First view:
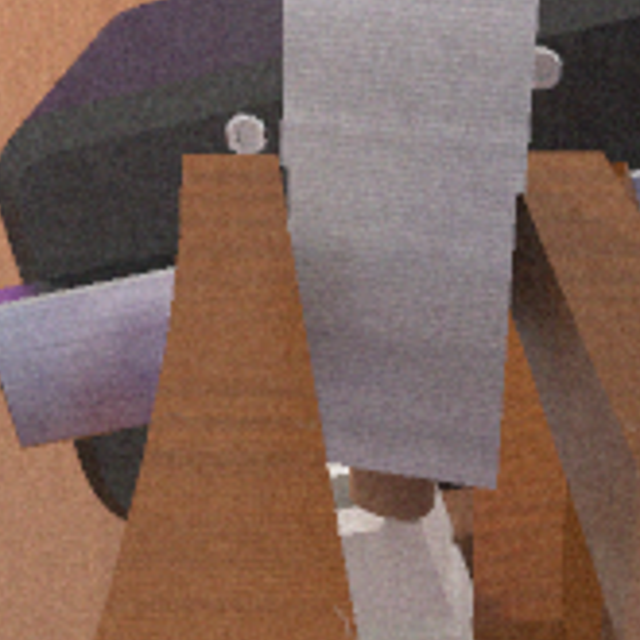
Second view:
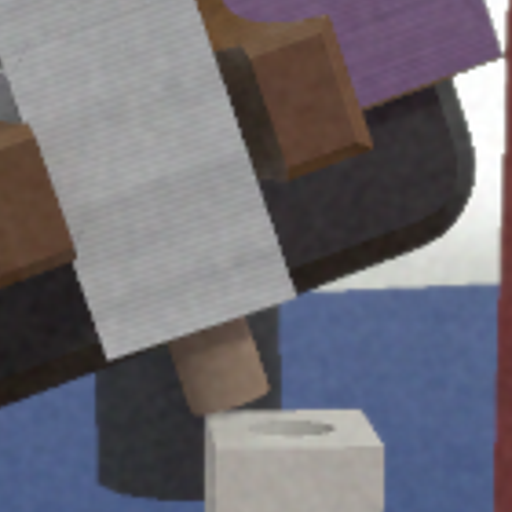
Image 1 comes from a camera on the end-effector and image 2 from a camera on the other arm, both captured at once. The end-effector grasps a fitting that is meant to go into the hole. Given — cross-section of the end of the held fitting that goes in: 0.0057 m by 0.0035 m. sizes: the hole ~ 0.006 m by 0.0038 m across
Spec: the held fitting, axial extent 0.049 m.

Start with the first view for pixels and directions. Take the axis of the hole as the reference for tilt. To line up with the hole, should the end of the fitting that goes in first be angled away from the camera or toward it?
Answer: toward
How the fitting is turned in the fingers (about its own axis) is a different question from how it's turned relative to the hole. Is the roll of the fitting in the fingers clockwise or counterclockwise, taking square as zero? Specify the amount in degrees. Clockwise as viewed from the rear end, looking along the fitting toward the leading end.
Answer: 13° clockwise
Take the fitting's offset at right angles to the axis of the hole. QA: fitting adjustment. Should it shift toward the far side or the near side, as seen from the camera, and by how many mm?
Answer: Far side, 4.0 mm
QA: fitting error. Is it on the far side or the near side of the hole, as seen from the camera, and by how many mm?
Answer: Near side, 4.0 mm
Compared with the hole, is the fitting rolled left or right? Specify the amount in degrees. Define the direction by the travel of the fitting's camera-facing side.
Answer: 4° left
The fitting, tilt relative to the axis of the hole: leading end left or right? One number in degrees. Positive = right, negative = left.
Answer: -17
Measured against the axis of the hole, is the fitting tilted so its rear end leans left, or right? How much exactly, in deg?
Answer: 17° right
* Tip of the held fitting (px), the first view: (391, 500)
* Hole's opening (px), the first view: (343, 491)
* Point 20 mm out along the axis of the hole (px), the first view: (253, 245)
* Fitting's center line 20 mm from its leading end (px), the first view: (402, 248)
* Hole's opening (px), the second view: (291, 428)
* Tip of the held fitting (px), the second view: (231, 402)
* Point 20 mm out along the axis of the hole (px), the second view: (295, 137)
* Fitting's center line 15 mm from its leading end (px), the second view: (161, 202)
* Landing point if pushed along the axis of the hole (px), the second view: (230, 416)
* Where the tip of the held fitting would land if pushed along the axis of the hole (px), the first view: (395, 513)
